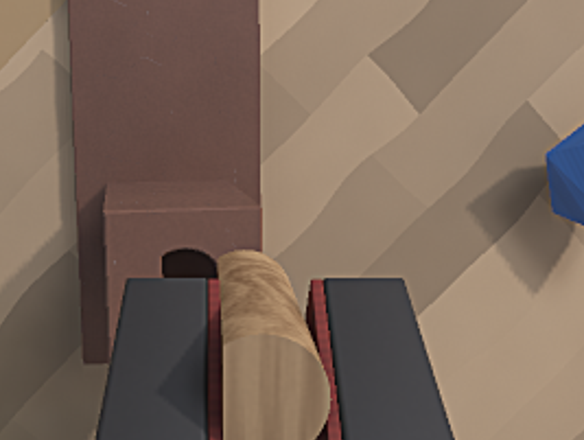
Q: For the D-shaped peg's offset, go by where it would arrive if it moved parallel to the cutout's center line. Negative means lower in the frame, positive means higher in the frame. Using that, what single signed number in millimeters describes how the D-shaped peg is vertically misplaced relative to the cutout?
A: +6 mm
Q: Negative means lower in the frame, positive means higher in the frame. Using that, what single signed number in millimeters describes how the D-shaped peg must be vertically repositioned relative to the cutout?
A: -6 mm
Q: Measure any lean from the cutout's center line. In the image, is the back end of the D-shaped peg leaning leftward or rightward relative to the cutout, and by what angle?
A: Leftward, 5.7°
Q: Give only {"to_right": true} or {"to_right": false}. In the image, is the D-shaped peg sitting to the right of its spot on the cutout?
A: {"to_right": true}
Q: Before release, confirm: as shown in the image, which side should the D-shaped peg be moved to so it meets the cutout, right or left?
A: Left
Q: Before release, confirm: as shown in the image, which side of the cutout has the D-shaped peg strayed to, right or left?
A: Right
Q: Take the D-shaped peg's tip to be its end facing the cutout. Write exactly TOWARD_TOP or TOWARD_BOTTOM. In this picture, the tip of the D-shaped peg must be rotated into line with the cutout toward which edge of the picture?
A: TOWARD_BOTTOM
